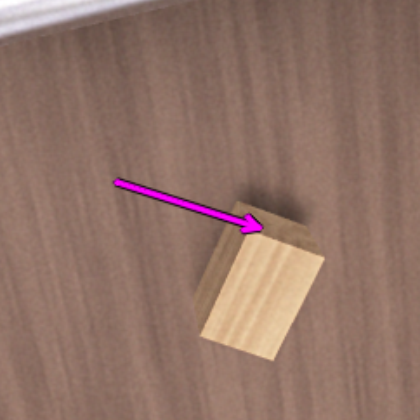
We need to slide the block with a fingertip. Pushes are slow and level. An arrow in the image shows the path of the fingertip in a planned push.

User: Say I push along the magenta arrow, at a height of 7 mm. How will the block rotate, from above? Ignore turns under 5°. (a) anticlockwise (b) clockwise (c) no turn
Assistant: b
